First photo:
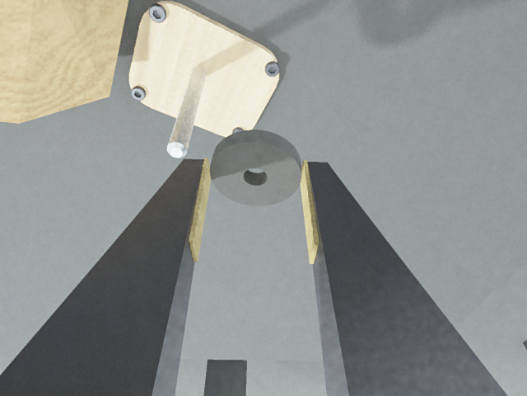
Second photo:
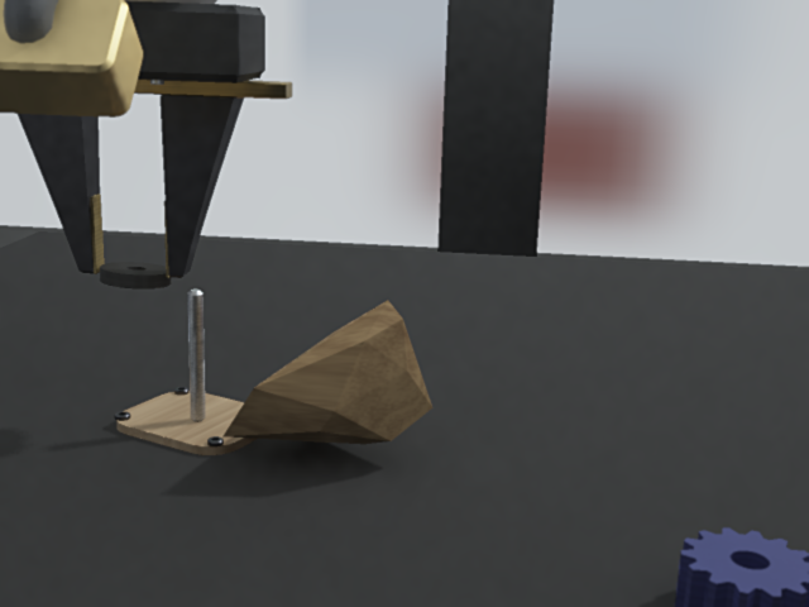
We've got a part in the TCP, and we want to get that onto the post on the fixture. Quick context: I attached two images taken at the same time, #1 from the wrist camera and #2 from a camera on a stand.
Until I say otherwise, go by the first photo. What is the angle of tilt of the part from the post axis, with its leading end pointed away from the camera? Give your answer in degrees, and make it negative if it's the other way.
-4.6
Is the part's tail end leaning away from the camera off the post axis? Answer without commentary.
yes
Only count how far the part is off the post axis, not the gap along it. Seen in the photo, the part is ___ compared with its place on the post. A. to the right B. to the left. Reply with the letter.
A
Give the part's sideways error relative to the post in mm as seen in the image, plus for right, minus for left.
+25.3 mm
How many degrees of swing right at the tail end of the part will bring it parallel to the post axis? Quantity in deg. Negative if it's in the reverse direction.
2.7
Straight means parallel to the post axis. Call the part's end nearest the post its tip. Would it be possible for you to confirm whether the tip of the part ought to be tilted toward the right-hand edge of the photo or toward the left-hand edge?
It ought to be tilted toward the left-hand edge.
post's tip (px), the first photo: [176, 152]
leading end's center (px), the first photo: [256, 164]
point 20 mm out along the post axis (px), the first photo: [162, 199]
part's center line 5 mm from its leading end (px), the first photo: [255, 175]
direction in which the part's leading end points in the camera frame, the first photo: [0.06, -0.76, 0.64]
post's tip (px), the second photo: [195, 290]
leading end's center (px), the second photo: [135, 282]
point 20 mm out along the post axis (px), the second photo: [194, 241]
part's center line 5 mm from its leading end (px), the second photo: [136, 269]
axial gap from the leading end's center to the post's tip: 1.4 mm
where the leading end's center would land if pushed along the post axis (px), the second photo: [135, 285]
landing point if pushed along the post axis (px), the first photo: [256, 161]
